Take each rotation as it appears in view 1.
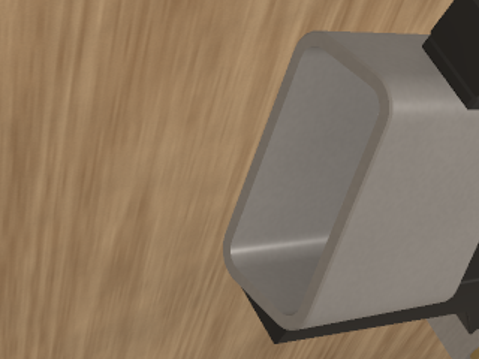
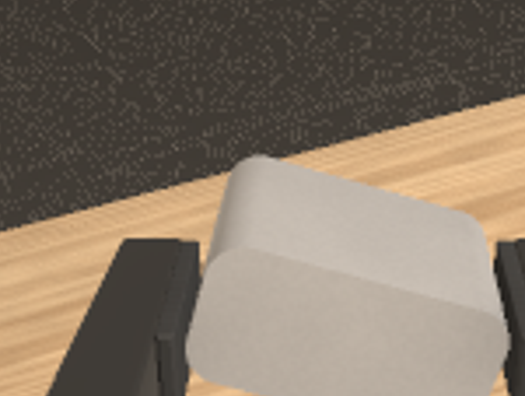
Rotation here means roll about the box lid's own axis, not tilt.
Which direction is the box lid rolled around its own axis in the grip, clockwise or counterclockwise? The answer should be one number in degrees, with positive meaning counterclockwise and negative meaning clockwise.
17
